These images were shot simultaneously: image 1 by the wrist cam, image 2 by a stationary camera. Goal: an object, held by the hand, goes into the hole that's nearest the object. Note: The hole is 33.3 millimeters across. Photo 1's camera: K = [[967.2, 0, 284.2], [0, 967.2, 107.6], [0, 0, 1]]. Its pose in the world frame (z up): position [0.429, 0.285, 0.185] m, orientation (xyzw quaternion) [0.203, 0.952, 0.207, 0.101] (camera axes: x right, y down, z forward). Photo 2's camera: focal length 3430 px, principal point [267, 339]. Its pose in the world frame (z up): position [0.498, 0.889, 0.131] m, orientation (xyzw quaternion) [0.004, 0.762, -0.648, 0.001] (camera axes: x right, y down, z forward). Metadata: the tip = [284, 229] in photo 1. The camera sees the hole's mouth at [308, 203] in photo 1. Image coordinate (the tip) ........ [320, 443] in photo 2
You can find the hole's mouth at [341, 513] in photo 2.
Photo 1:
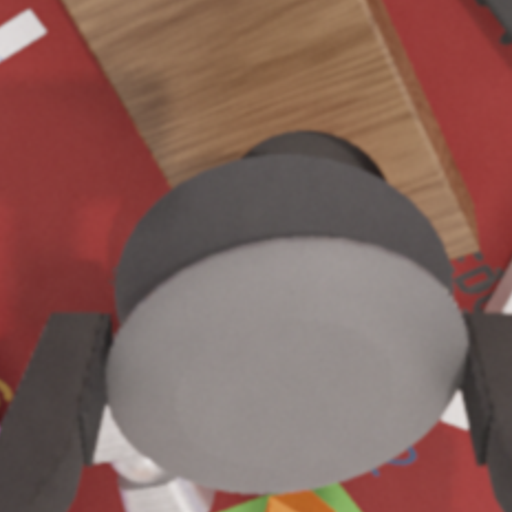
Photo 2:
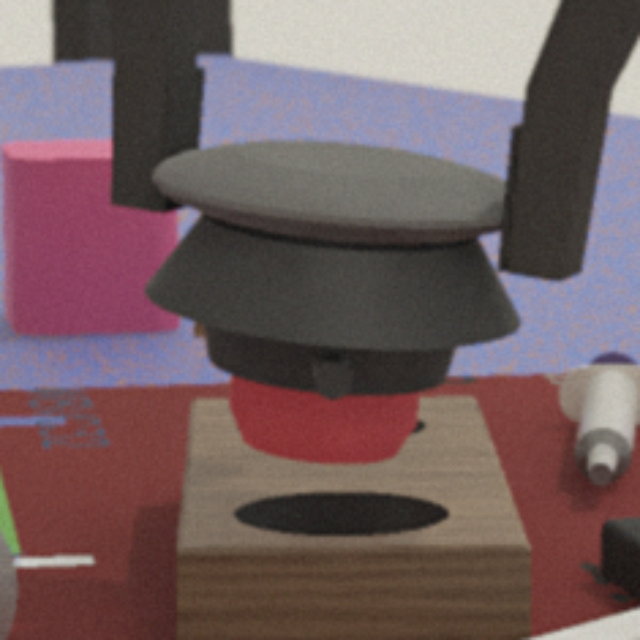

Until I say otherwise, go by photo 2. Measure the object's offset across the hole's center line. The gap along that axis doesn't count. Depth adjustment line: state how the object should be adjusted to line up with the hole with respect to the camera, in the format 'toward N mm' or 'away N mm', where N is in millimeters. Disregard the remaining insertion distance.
toward 2 mm
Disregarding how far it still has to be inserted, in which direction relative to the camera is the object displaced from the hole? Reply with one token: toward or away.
away
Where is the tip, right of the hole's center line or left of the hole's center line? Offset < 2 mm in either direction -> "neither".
Left
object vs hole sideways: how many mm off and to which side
3 mm, left
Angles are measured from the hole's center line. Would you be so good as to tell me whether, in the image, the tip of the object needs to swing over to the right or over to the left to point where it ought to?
It needs to swing 5° over to the right.
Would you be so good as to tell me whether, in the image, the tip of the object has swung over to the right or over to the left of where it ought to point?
It has swung 5° over to the left.
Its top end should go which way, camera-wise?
Away from the camera.
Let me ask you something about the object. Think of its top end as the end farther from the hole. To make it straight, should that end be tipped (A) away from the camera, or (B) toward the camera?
A
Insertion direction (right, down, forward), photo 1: [0.11, -0.43, 0.89]
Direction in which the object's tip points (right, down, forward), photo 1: [0.00, -0.45, 0.89]
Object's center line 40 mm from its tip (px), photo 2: [343, 189]
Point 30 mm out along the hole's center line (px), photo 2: [340, 321]
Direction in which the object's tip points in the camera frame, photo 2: [-0.08, 0.97, 0.22]
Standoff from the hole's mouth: 11 mm
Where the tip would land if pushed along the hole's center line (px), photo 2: [320, 510]
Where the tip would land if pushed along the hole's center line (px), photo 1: [290, 200]
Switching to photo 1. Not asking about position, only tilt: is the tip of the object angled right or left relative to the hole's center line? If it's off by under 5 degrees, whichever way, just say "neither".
Left
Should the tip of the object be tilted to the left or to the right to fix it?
The tip should be tilted to the right.
